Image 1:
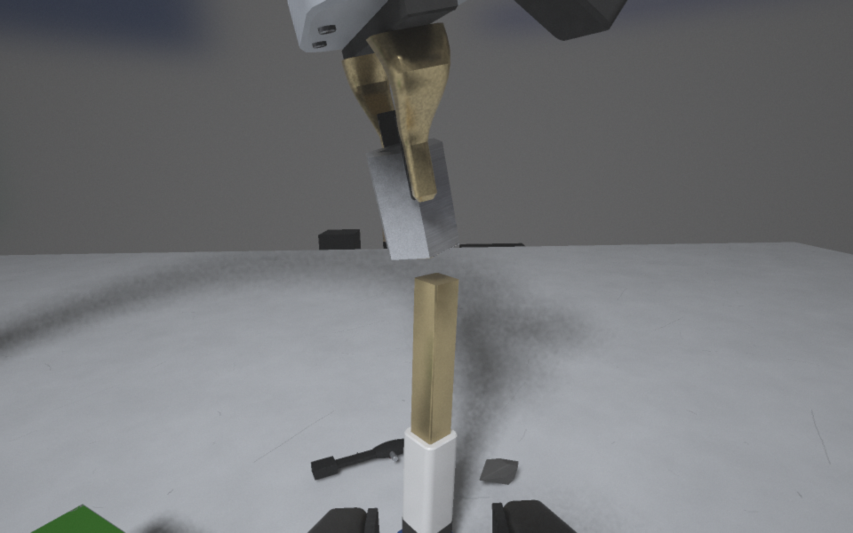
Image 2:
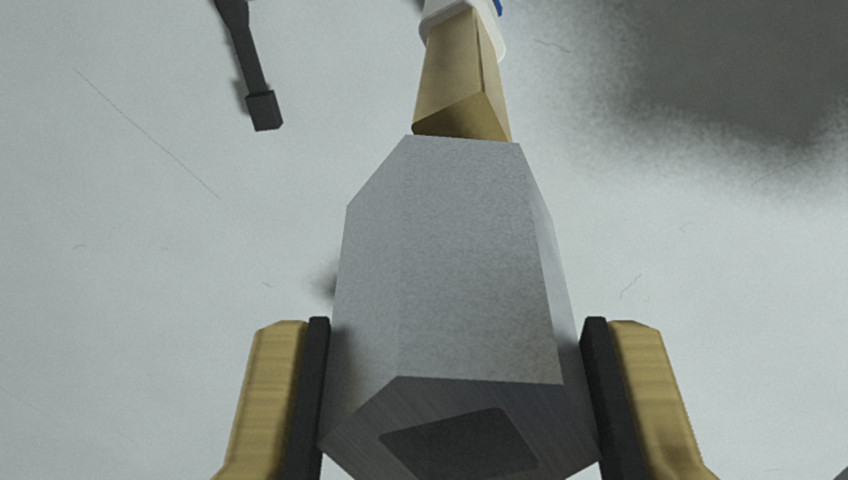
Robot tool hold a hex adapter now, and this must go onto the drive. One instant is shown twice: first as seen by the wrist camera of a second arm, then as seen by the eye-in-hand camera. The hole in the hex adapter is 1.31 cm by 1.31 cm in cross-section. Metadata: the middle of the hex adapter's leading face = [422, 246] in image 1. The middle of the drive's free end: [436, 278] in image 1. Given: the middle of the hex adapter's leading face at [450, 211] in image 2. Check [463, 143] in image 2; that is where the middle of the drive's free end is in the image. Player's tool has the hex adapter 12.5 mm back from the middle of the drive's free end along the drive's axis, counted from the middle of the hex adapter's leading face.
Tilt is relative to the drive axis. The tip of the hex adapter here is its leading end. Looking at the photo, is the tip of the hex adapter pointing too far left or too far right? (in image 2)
It's pointing too far left.
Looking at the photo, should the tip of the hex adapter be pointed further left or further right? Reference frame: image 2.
It should be pointed further right.
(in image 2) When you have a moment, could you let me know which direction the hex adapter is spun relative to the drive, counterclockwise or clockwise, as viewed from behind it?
Clockwise
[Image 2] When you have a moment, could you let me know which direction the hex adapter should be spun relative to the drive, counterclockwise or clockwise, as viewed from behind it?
Counterclockwise
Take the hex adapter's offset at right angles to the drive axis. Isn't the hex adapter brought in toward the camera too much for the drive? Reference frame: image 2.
No
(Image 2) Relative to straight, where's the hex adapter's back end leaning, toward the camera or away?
It's leaning away from the camera.
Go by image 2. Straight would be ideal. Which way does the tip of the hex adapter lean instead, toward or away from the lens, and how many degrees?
Toward the lens, 14°
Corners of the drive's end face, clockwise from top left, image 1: [413, 277], [437, 272], [459, 279], [436, 285]
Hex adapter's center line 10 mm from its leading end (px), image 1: [417, 221]
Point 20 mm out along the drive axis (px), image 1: [438, 227]
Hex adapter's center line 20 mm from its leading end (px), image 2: [455, 320]
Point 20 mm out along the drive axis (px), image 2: [464, 200]
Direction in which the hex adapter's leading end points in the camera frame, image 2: [0.00, -0.69, 0.72]
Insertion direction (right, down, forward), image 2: [0.05, -0.50, 0.87]
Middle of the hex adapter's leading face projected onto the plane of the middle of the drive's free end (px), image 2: [451, 175]
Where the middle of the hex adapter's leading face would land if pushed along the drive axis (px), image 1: [421, 278]
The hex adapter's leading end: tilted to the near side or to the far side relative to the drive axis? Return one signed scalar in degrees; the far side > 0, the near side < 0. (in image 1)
+7
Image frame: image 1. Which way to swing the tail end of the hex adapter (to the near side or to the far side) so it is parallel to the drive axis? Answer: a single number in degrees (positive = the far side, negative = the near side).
+7
